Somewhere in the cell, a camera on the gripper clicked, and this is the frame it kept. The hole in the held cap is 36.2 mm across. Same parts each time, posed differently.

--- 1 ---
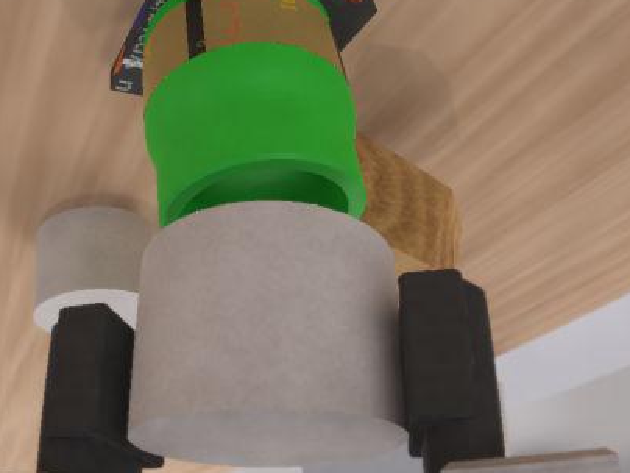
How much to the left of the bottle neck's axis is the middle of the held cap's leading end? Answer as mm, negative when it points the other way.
1
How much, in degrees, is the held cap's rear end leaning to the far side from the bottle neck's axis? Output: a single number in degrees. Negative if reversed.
-3
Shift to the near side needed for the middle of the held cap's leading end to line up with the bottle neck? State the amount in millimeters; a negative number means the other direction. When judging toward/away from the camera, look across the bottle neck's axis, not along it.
-2
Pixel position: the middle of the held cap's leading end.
(268, 270)
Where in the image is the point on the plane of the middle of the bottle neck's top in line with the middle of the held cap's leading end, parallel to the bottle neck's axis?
(259, 212)
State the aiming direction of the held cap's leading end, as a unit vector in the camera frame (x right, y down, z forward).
[0.00, -0.93, 0.36]

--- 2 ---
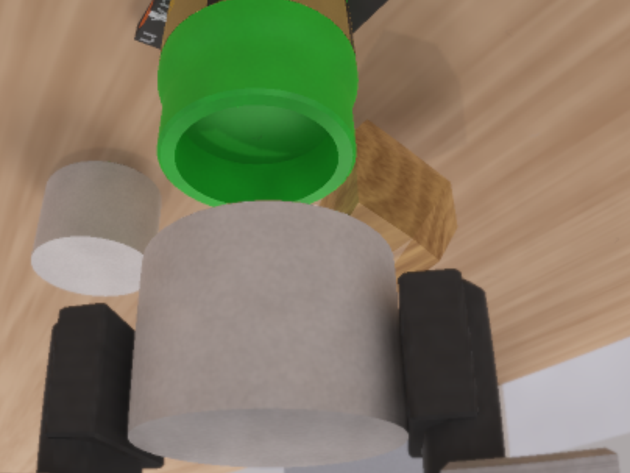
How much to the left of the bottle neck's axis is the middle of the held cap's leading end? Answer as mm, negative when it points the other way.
-2
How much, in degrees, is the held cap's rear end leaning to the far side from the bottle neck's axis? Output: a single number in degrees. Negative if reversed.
0
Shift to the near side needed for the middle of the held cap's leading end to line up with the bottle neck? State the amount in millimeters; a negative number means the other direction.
-1
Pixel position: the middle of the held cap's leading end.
(268, 270)
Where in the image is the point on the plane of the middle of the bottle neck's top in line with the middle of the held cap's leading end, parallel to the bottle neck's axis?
(268, 159)
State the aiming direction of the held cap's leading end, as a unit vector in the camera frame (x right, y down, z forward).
[0.00, -0.93, 0.36]

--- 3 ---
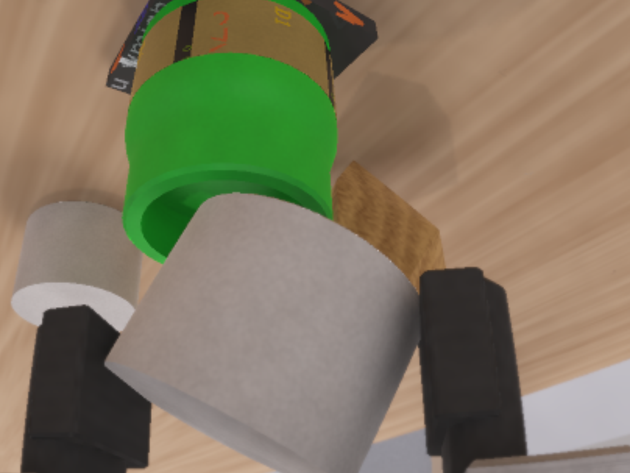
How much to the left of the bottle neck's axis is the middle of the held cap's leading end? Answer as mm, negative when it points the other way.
-13
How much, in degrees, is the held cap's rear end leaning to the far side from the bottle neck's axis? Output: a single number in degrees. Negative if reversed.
4
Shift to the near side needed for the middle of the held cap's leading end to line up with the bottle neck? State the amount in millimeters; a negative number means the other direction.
-3
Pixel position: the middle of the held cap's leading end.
(308, 274)
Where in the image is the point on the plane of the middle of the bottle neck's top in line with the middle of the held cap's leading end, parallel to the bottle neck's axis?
(306, 222)
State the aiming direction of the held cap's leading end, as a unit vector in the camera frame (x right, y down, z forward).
[0.46, -0.85, 0.26]
